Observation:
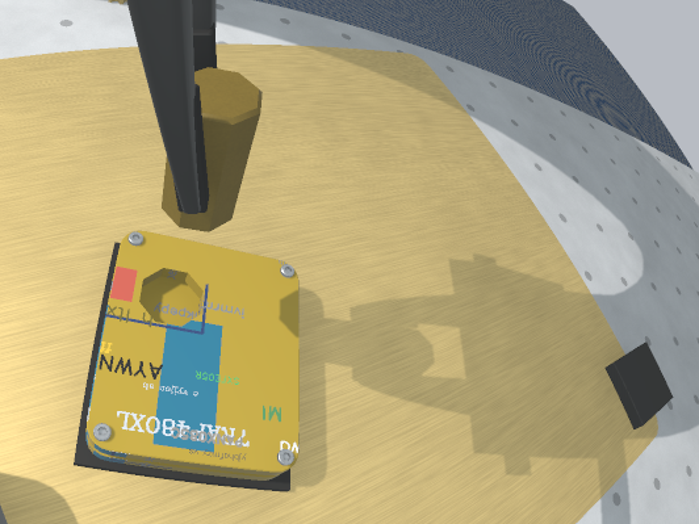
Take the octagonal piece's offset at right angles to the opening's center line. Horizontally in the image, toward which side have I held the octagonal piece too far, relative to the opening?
The left.
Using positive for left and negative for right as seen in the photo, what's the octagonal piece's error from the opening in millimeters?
+2.2 mm
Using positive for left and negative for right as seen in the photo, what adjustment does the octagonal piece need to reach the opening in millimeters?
-2.2 mm
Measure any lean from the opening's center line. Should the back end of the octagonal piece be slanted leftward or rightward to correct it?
It should be slanted rightward.
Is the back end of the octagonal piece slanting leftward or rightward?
It slants leftward.
